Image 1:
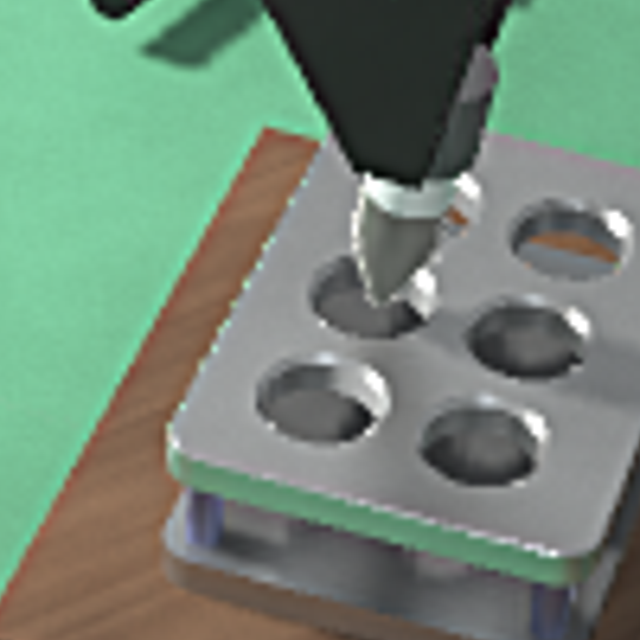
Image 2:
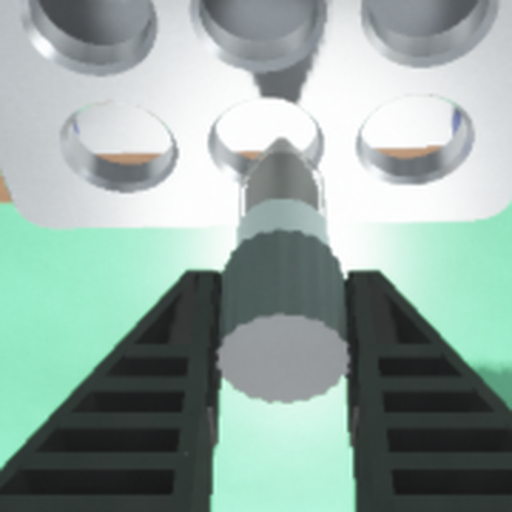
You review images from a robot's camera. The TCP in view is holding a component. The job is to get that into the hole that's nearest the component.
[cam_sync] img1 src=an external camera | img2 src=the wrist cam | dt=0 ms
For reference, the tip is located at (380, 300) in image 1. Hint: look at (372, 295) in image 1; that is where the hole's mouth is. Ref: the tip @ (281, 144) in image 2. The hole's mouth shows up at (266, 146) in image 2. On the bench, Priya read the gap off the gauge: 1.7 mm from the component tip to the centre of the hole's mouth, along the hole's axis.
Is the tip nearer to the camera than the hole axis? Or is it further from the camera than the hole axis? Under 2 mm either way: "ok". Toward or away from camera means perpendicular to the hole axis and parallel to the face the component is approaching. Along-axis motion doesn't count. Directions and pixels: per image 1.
nearer

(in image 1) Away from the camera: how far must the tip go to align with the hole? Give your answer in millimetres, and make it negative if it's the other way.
+2.8

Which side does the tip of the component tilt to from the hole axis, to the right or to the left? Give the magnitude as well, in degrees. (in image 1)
7 deg left
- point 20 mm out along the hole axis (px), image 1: (383, 183)
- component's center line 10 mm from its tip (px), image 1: (394, 247)
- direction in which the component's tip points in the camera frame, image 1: [-0.23, 0.72, 0.66]
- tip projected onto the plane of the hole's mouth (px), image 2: (281, 136)
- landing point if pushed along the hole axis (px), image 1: (379, 309)

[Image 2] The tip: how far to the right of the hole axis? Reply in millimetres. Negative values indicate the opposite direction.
+2.3
